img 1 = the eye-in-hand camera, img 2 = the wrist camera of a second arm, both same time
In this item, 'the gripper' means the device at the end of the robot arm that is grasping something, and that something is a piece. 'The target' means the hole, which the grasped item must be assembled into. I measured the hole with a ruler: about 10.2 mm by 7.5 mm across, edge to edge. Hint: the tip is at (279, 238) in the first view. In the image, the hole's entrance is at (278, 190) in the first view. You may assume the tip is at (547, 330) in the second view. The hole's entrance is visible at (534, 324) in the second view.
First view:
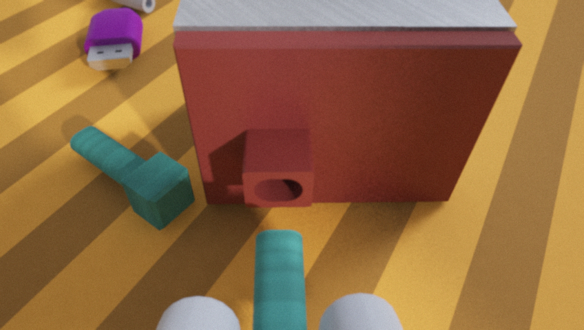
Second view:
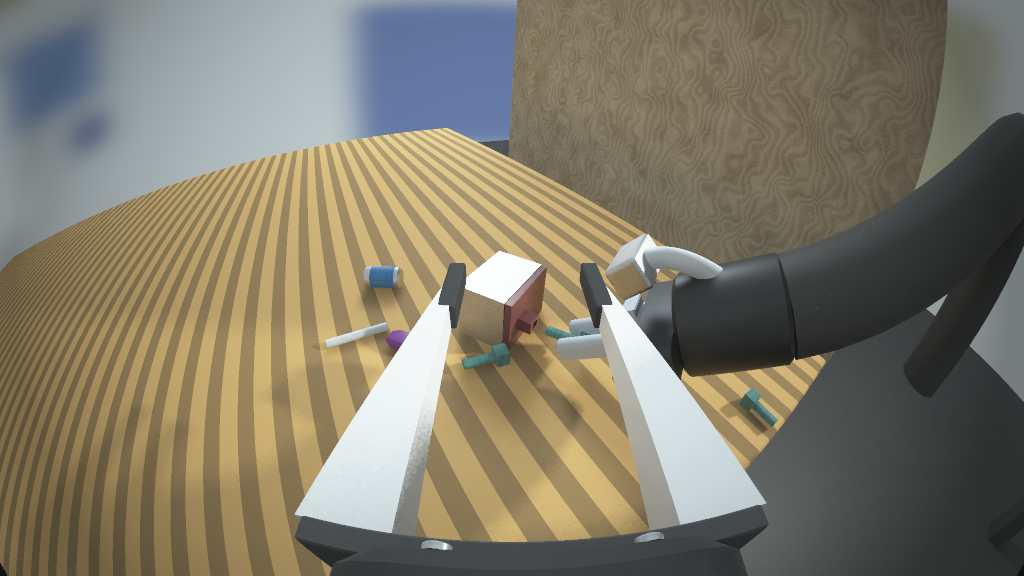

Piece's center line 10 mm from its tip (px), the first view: (279, 287)
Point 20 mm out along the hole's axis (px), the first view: (279, 278)
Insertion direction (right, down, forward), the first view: [-0.03, -0.74, 0.67]
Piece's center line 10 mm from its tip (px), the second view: (558, 334)
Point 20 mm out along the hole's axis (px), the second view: (556, 333)
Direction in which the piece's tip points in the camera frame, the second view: [-0.87, -0.31, 0.37]
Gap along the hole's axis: 11 mm
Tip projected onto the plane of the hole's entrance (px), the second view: (534, 325)
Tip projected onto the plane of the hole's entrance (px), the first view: (278, 192)
